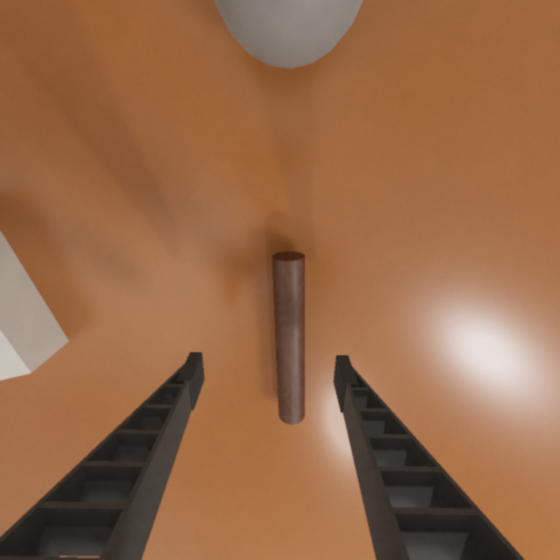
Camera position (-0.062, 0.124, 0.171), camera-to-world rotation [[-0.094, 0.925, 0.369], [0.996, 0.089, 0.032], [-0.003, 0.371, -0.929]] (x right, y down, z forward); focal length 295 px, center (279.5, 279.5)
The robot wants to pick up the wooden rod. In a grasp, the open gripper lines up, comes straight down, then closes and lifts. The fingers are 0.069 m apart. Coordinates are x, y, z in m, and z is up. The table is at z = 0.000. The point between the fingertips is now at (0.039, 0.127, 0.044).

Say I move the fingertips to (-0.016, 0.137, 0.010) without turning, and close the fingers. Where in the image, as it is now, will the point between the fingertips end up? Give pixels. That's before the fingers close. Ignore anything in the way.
(296, 252)

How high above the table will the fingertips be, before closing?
0.010 m

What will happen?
It's held firmly, and lifts cleanly.
